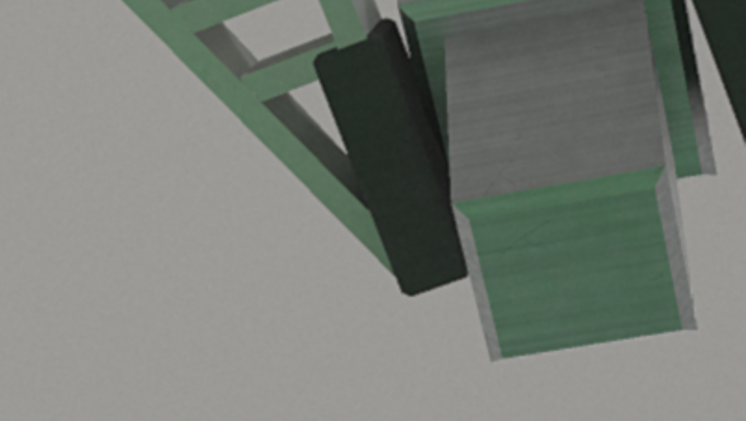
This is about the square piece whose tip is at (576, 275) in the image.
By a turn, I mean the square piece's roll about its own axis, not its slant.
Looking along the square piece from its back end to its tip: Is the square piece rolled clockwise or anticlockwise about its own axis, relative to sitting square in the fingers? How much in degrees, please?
Anticlockwise, 10°
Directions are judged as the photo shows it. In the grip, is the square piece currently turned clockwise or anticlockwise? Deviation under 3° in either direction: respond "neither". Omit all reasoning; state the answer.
Clockwise
